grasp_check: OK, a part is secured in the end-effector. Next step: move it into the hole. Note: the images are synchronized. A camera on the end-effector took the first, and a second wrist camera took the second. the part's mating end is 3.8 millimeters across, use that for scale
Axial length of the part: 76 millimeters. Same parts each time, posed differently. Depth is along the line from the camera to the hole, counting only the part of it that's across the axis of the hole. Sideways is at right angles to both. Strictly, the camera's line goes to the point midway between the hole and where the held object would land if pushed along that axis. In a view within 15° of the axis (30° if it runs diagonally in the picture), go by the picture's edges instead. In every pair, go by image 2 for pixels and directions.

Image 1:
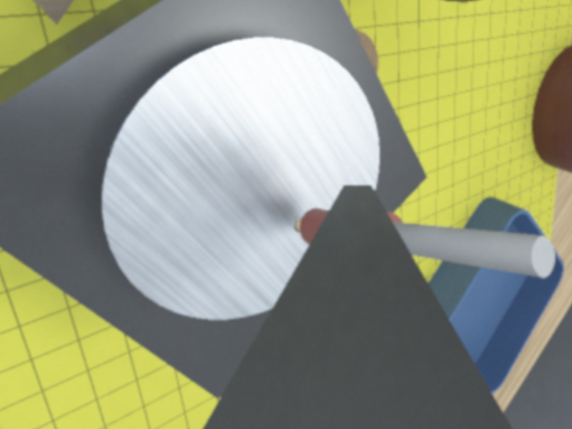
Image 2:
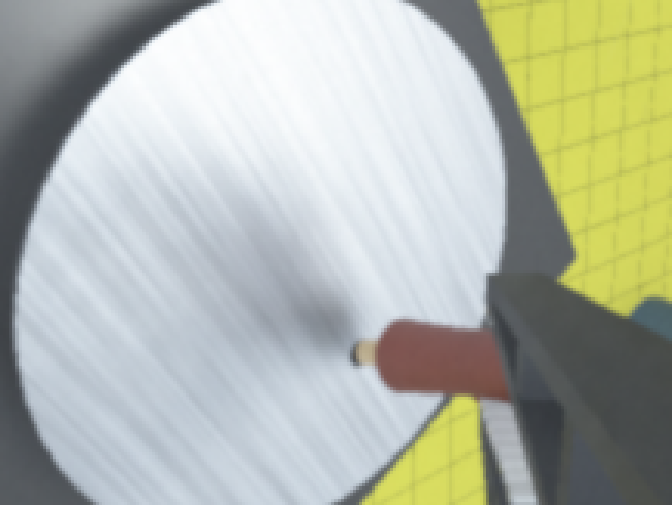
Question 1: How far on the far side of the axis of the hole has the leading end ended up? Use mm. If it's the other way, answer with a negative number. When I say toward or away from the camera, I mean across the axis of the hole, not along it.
-2.1

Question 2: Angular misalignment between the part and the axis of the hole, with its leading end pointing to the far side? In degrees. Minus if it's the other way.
12

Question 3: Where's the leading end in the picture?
(366, 352)

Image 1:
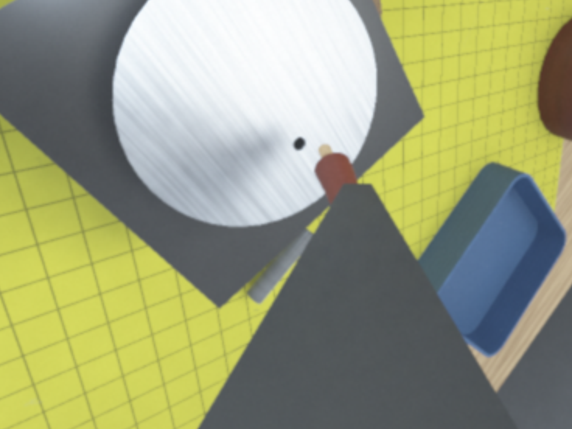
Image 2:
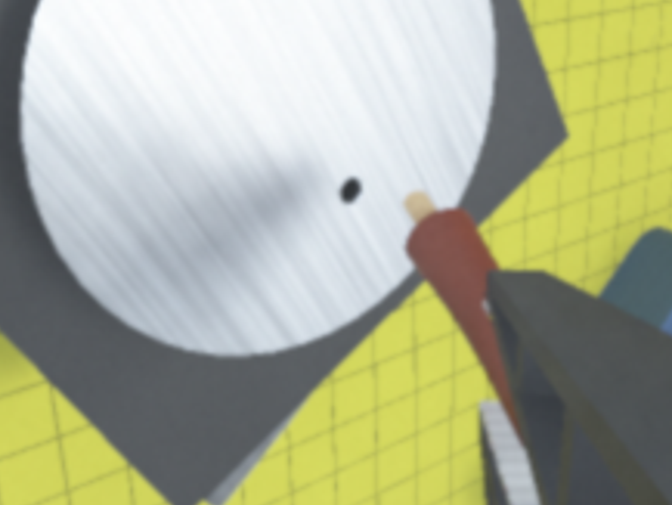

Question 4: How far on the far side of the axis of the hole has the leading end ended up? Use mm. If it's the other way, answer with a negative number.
-1.5

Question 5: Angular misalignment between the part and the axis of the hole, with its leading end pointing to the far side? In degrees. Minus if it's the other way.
3

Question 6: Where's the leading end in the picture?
(414, 200)

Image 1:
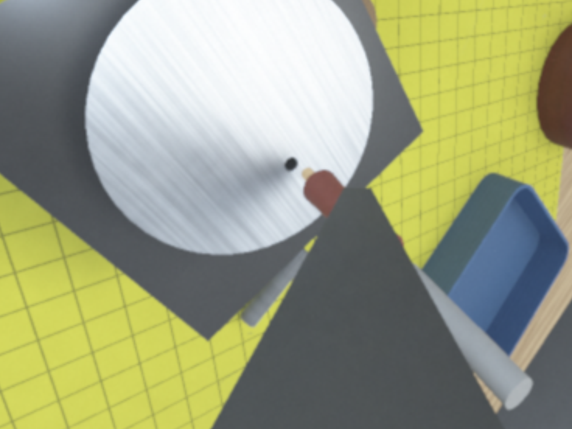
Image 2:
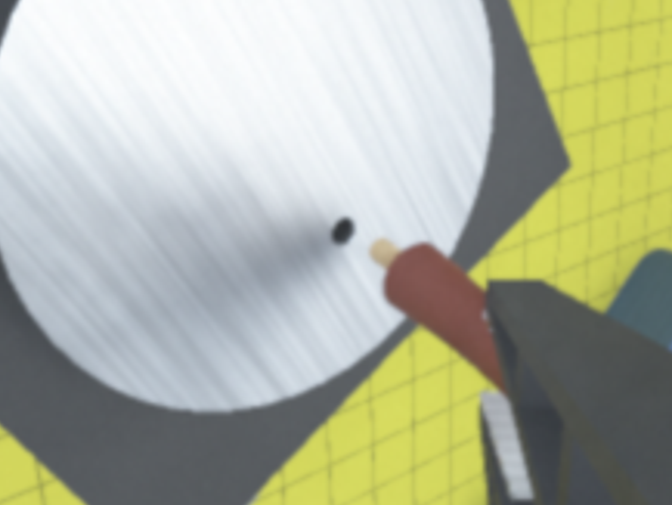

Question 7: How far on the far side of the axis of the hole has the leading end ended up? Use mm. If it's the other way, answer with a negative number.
2.1

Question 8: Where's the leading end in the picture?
(379, 248)

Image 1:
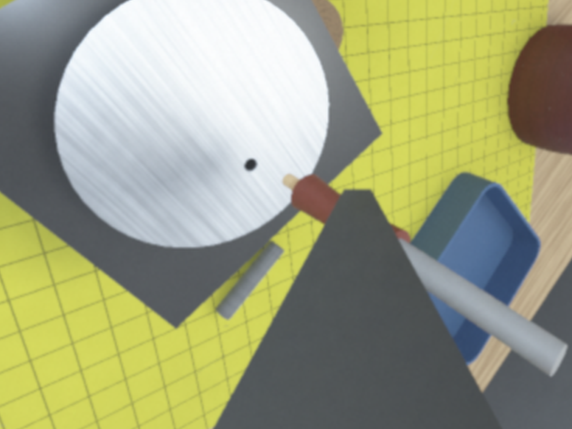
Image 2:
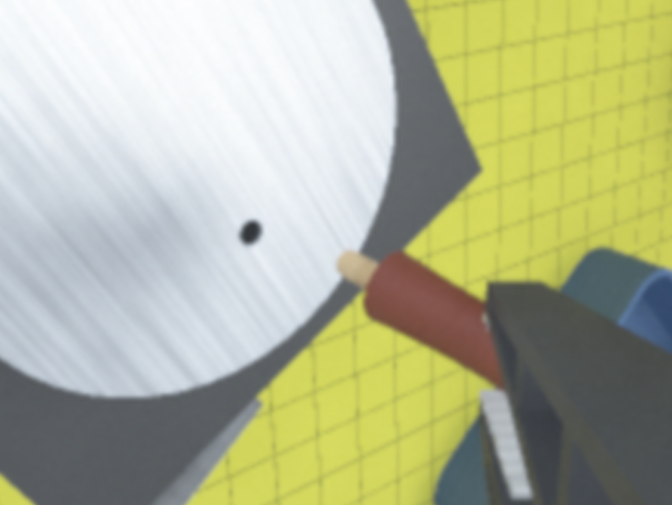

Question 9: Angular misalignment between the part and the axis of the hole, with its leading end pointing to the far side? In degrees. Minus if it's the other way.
-12

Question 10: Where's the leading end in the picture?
(344, 261)

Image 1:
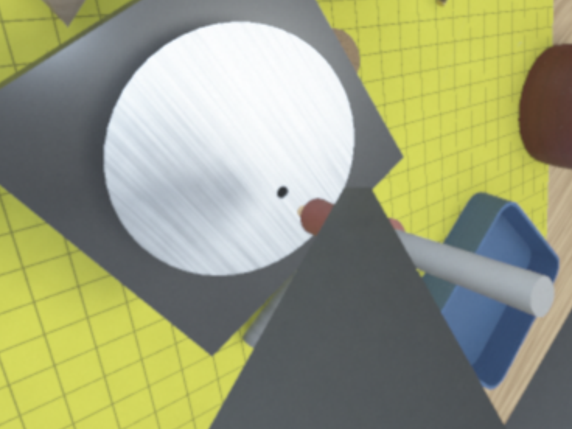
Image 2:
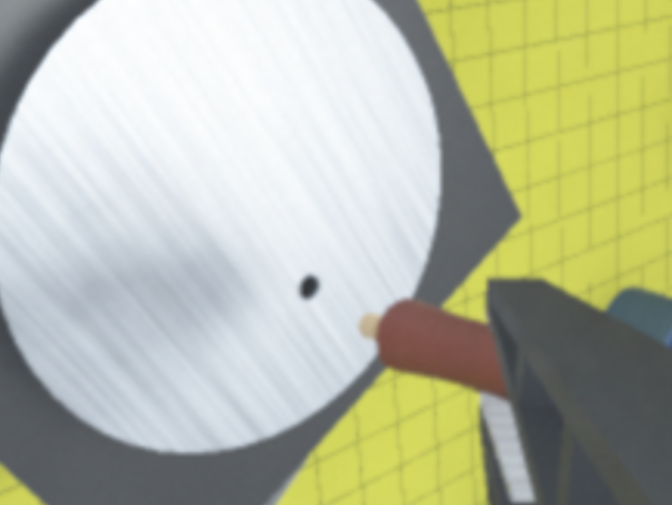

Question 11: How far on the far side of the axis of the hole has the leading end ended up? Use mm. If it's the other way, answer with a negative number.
-3.4

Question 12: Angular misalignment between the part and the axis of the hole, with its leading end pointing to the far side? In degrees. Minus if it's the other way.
5

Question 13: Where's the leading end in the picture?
(368, 325)
